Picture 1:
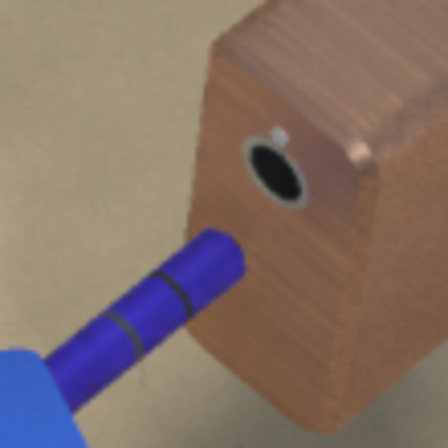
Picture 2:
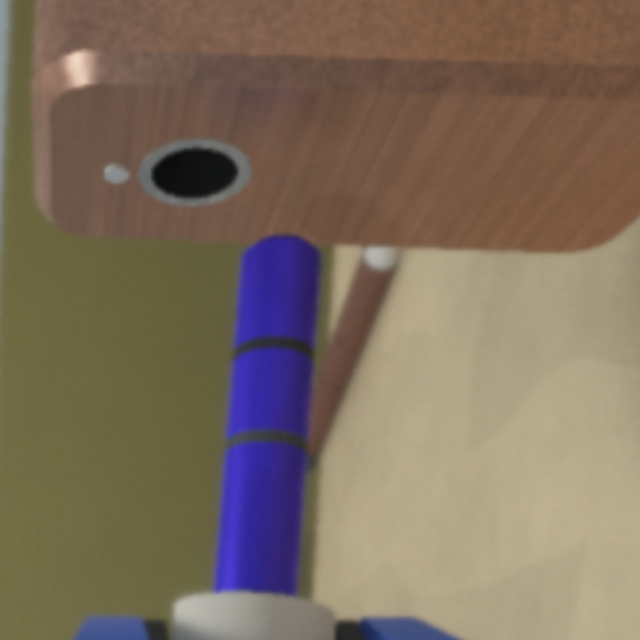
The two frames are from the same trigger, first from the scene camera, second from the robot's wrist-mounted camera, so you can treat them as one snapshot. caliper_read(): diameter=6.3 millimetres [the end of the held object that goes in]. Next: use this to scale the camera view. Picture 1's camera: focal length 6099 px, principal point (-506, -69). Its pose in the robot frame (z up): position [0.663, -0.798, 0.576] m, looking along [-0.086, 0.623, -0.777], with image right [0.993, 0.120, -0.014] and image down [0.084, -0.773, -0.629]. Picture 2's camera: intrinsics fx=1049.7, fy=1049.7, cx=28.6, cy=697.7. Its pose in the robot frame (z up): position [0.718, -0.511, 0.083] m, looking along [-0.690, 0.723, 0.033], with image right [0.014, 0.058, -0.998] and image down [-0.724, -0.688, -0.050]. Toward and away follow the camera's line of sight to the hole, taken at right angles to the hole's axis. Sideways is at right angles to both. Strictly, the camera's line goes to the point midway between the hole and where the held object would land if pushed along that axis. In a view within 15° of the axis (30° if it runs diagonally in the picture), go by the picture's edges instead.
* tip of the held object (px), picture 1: (228, 249)
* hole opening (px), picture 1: (275, 172)
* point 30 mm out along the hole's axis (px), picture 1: (70, 336)
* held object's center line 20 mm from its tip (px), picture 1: (96, 355)
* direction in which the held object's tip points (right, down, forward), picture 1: [0.72, -0.51, 0.46]
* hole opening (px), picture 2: (194, 173)
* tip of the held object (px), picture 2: (282, 249)
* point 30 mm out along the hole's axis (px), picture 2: (180, 532)
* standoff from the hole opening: 6 mm
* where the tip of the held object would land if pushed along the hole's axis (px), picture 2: (284, 176)
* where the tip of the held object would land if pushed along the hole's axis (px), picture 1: (270, 215)

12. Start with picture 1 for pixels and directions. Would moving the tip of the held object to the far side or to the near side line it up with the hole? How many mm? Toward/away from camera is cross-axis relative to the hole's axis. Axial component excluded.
near side, 7 mm

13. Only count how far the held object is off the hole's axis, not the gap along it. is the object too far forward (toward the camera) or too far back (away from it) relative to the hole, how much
too far back, 7 mm

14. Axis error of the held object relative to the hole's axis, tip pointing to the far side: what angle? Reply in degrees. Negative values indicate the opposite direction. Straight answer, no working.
3.0

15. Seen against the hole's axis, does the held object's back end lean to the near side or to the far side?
near side
